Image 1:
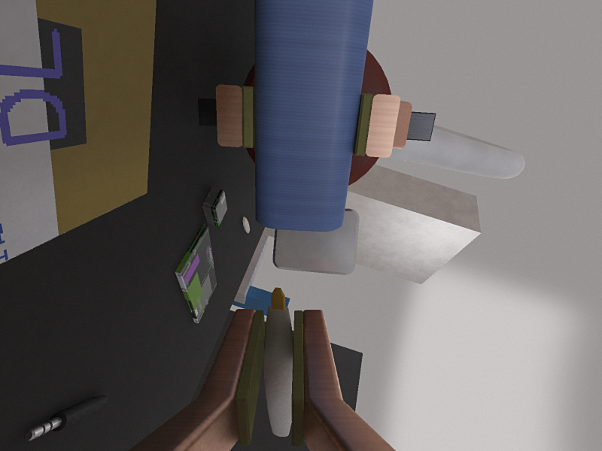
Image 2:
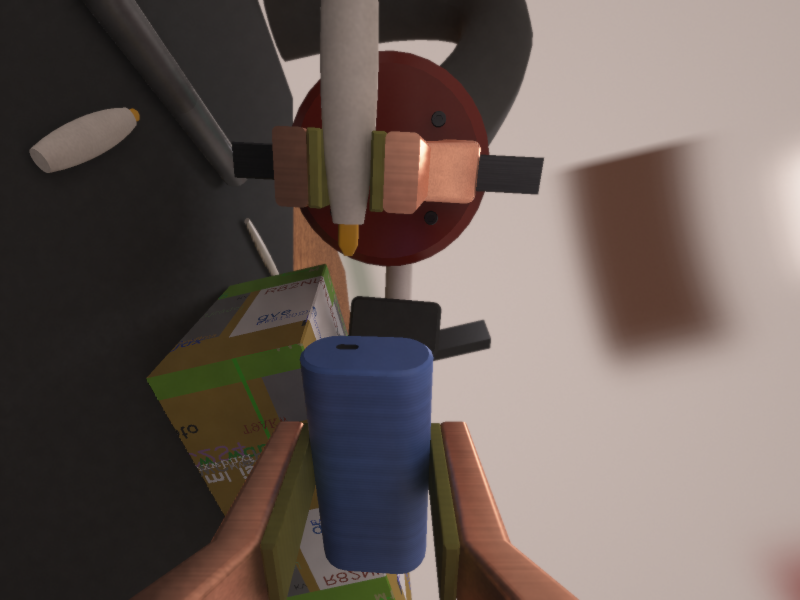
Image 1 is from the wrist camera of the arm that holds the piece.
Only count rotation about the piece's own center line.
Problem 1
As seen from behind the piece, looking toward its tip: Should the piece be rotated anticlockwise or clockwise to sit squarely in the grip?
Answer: Clockwise
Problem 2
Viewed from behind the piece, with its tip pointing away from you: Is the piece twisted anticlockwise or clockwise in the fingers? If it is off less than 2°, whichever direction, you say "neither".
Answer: Anticlockwise
